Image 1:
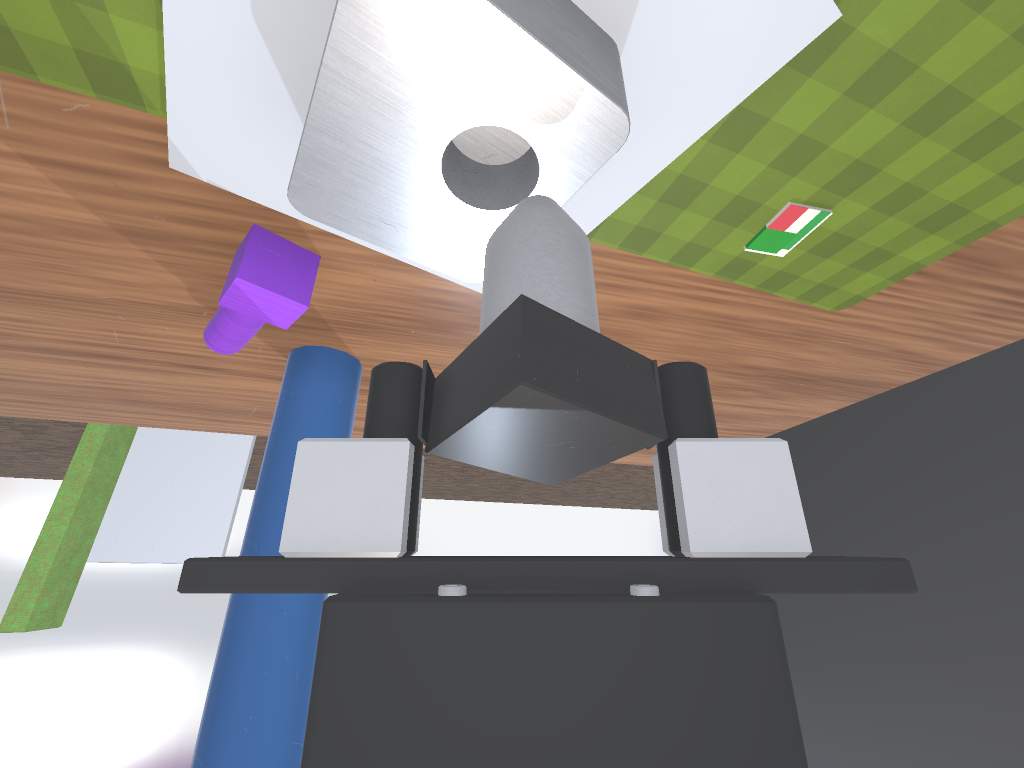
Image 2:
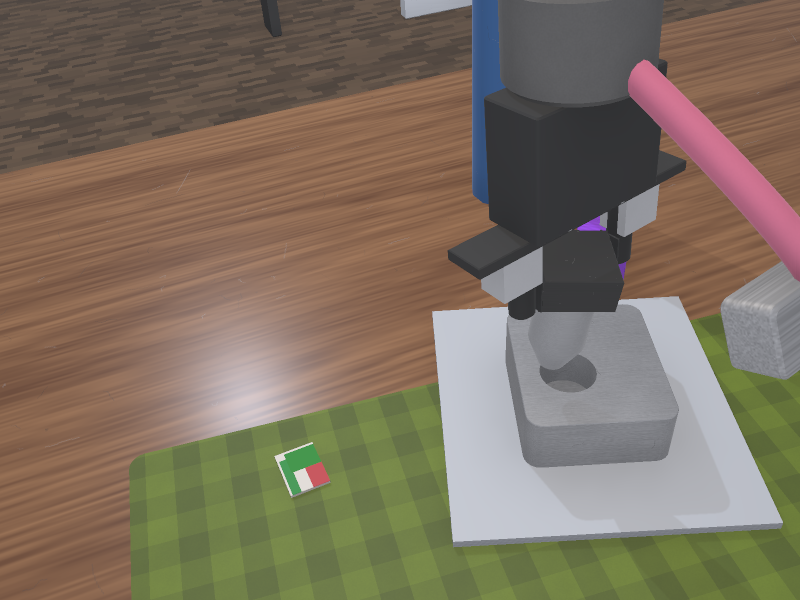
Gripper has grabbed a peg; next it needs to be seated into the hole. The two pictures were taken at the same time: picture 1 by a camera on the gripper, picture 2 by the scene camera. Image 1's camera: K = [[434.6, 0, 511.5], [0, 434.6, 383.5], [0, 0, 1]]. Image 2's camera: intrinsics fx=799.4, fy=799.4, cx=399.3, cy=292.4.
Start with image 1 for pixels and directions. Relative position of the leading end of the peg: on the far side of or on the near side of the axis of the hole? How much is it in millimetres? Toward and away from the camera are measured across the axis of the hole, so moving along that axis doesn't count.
0 mm
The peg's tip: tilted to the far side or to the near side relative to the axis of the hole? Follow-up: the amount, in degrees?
7° to the far side
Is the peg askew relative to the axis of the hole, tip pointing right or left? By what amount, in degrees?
1° right
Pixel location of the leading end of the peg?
(537, 216)
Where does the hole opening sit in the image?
(490, 172)
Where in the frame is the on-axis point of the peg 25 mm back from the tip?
(538, 273)
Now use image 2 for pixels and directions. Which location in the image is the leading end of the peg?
(551, 359)
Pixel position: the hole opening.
(568, 371)
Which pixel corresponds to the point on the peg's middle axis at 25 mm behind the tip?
(558, 328)
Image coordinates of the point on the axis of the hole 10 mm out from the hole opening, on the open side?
(569, 359)
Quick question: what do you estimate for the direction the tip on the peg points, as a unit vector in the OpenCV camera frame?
[-0.03, 0.71, 0.71]
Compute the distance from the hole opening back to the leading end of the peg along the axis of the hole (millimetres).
20
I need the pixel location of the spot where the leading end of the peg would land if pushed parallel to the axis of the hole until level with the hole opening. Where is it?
(548, 384)
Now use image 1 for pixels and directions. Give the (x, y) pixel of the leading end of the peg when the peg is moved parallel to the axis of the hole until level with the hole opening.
(536, 172)
